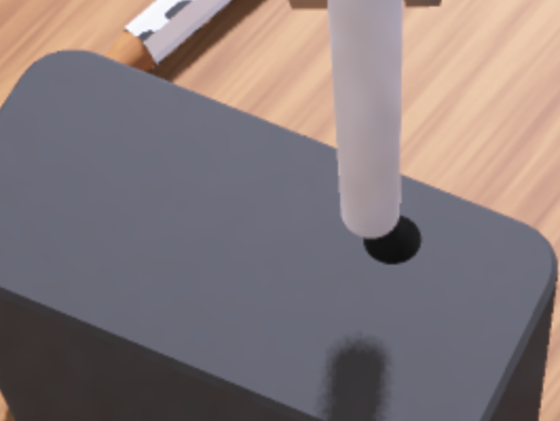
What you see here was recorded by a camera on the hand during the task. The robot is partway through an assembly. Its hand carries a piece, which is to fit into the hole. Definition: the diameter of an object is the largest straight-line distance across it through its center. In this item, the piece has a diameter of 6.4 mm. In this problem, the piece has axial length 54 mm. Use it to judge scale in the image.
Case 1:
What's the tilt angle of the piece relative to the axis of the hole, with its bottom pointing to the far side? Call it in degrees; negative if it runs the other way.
9

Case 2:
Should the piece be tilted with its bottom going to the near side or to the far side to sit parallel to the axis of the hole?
Near side

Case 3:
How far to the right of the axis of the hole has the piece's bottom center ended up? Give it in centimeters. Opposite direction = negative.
-0.2

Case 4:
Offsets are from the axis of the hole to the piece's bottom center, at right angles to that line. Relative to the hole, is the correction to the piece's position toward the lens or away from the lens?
Away from the lens

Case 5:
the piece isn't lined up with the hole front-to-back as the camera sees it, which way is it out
forward, toward the camera

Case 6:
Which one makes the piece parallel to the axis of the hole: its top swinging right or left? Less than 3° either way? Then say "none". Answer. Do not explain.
none

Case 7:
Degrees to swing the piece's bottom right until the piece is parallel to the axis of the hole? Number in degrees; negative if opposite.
1
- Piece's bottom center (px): [370, 210]
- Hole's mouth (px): [392, 239]
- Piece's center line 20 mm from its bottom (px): [368, 121]
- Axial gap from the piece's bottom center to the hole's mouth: 1.2 cm
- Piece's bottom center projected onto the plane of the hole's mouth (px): [373, 268]
